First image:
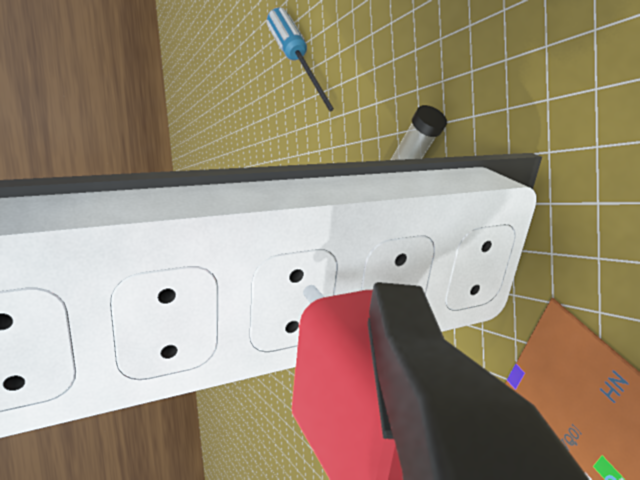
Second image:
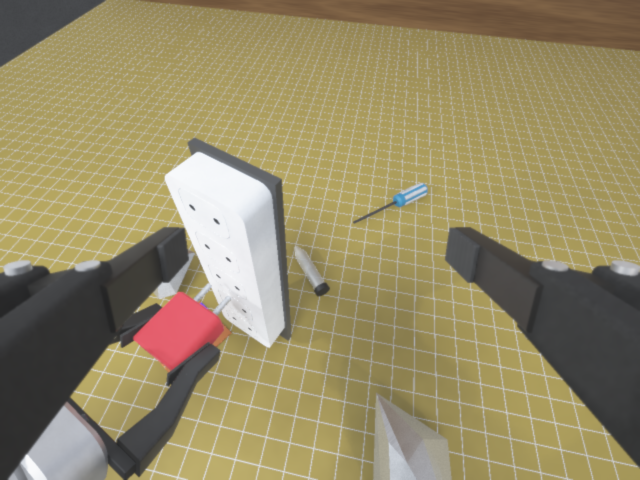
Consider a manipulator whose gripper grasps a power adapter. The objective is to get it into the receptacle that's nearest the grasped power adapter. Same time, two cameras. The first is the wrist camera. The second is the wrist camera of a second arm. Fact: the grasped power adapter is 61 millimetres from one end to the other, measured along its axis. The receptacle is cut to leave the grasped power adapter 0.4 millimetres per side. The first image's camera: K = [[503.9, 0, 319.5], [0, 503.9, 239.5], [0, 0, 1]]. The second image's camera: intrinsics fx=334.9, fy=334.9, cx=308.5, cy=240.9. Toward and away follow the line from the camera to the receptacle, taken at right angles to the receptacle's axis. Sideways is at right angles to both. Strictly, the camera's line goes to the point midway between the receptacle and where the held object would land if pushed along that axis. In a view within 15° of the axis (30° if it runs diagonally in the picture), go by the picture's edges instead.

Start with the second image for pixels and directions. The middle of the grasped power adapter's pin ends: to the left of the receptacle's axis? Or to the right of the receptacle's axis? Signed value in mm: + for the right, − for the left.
0.1

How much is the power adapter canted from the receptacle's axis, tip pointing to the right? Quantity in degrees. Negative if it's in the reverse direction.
0

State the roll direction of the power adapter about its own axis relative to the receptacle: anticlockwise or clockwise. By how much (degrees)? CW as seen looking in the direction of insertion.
0°
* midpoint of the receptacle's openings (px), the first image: (294, 302)
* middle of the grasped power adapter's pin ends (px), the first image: (306, 317)
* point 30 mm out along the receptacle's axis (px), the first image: (338, 360)
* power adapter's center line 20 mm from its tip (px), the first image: (337, 357)
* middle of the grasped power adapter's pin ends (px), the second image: (219, 291)
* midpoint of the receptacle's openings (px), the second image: (227, 282)
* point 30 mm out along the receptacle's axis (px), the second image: (199, 312)
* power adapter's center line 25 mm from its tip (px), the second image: (196, 317)
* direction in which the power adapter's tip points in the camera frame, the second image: [0.54, -0.66, 0.51]
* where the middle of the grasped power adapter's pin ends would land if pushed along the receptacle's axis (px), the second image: (227, 282)
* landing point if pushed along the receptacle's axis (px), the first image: (294, 301)
